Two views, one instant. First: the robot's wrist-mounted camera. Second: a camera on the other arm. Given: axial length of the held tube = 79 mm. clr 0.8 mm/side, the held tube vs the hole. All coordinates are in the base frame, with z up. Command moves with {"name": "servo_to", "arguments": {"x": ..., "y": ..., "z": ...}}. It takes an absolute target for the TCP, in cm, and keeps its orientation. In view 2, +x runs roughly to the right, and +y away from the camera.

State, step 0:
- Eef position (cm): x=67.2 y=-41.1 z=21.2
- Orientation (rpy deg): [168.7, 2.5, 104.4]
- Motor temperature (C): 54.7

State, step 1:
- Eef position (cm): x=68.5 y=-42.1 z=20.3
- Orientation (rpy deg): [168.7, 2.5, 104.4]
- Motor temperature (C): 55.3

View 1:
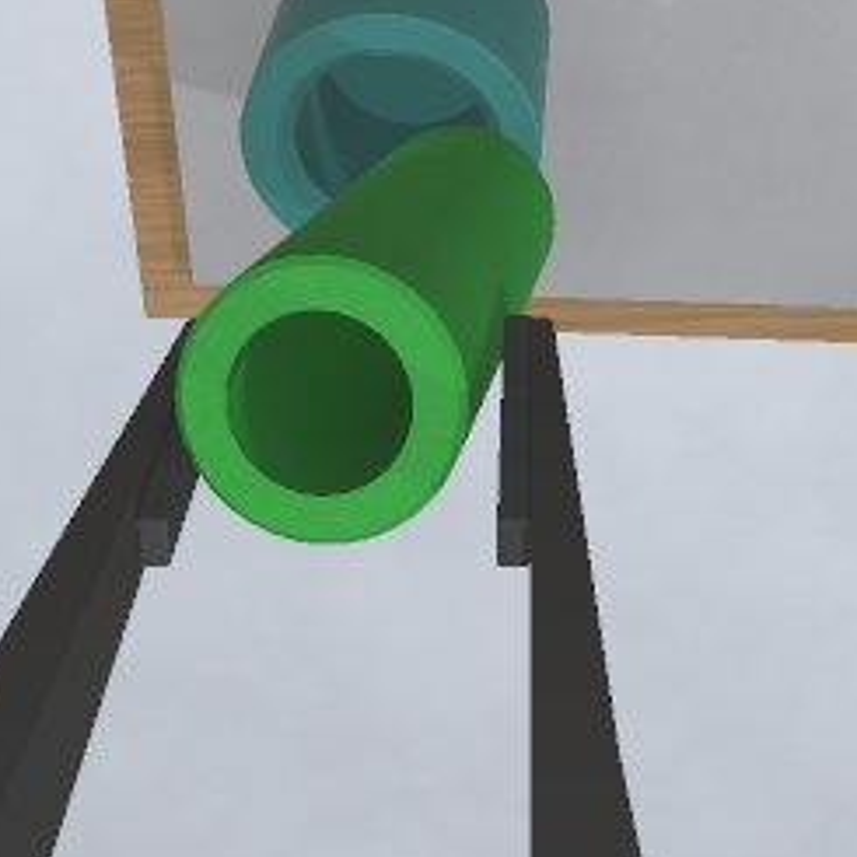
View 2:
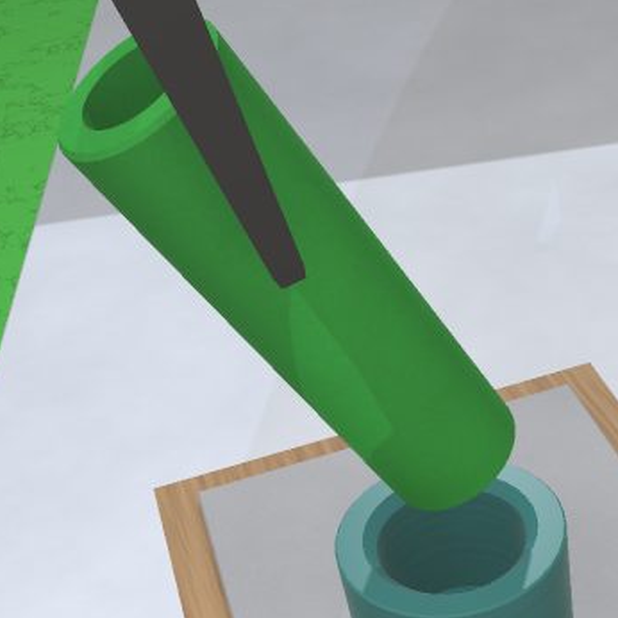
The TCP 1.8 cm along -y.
{"name": "servo_to", "arguments": {"x": 68.5, "y": -43.9, "z": 20.3}}
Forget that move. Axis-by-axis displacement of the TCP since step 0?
x=1.3 y=-1.0 z=-0.9
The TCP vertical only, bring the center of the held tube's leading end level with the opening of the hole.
{"name": "servo_to", "arguments": {"x": 68.5, "y": -42.1, "z": 19.5}}
